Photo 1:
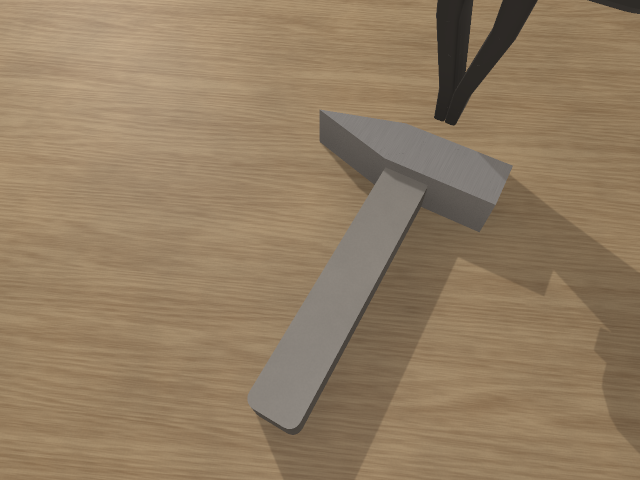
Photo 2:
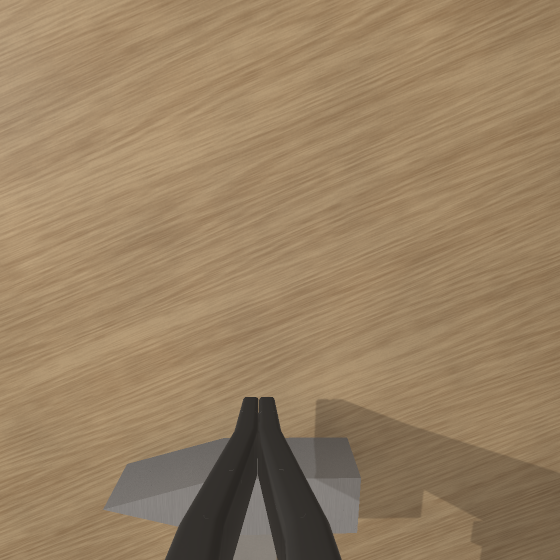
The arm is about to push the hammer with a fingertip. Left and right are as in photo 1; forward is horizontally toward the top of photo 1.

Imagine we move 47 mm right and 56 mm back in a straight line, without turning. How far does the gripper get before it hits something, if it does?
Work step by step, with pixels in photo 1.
Path of the gripper's tip: (450, 110) to (550, 186)
Height above the table: 25 mm to 25 mm
After 43 mm, a finger hits the hammer at (493, 158).
Answer: About 43 mm
